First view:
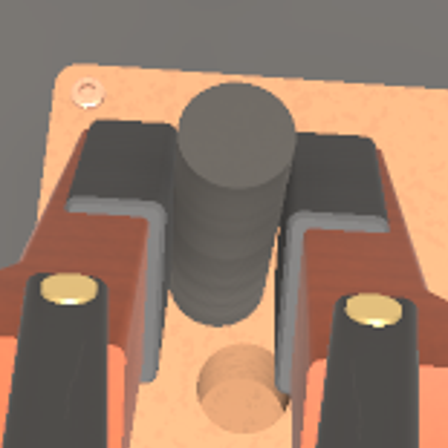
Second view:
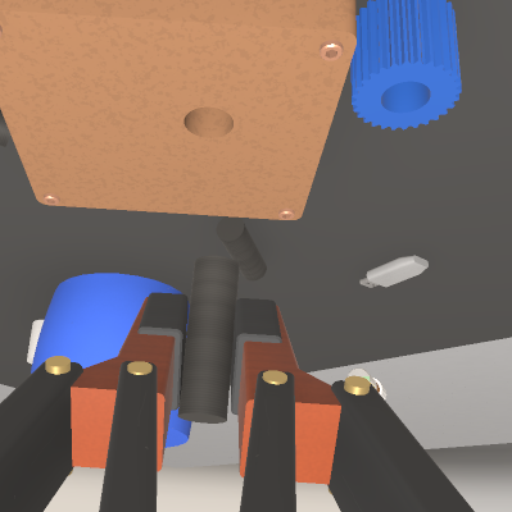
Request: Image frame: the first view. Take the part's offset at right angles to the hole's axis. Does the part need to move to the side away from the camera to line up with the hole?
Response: No
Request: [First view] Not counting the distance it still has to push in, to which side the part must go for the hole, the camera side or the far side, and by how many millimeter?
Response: To the camera side, 1.0 mm.
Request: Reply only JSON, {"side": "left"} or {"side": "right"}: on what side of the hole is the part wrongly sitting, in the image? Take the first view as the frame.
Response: {"side": "left"}
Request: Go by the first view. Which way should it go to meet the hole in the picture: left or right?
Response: Right
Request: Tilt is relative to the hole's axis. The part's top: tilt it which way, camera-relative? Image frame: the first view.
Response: Toward the camera.
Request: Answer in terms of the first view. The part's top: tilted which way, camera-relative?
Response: Away from the camera.
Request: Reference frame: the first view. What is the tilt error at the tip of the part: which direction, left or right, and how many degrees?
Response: Left, 1.9°
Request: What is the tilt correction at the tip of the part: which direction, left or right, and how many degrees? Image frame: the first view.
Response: Right, 1.9°
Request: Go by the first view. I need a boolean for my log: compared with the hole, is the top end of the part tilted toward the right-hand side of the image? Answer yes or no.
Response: yes
